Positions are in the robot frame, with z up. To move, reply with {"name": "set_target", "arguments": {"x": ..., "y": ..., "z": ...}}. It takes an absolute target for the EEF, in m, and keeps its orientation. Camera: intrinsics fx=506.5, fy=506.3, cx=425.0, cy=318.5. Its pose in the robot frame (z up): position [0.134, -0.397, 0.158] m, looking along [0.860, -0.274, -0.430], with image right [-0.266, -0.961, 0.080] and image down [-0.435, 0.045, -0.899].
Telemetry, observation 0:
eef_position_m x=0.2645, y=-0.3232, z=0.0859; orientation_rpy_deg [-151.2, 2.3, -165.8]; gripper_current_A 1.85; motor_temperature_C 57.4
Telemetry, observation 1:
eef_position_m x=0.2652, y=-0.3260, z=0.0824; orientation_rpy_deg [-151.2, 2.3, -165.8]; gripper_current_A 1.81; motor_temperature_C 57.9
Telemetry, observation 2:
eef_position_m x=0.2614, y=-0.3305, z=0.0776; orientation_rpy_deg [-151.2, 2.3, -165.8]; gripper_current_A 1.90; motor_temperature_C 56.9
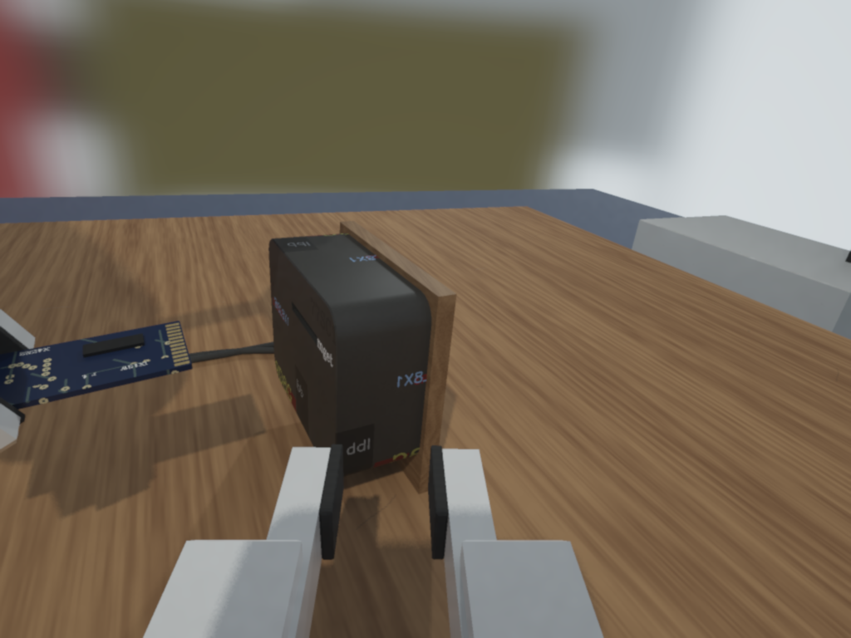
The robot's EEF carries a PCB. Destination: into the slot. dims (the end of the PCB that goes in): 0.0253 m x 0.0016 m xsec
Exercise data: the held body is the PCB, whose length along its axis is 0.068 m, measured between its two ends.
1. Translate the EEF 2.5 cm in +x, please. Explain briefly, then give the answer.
Now at x=0.2614, y=-0.3305, z=0.0776
Move by x=0.0250, y=0.0000, z=0.0000
x: 0.2614 + 0.0250 = 0.2864
y: -0.3305 + 0.0000 = -0.3305
z: 0.0776 + 0.0000 = 0.0776
So: {"name": "set_target", "arguments": {"x": 0.2864, "y": -0.3305, "z": 0.0776}}
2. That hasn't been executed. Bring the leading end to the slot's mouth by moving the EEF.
{"name": "set_target", "arguments": {"x": 0.2697, "y": -0.3632, "z": 0.0784}}
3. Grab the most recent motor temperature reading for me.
56.9 C
